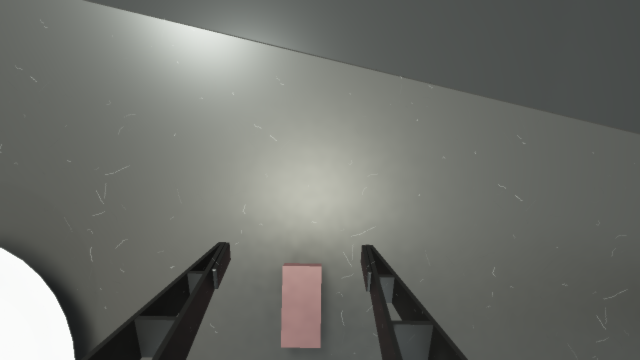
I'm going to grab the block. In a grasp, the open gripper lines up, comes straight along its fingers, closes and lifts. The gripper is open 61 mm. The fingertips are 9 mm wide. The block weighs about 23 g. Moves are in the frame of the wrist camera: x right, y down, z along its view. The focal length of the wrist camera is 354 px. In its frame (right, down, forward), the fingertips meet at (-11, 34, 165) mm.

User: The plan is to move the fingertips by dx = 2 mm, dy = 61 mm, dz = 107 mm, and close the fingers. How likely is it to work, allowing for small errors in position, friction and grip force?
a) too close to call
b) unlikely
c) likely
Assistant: c

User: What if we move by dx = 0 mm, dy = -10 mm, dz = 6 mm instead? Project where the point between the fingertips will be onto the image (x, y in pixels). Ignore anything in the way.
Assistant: (296, 227)

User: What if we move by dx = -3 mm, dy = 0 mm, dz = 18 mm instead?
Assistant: (291, 244)
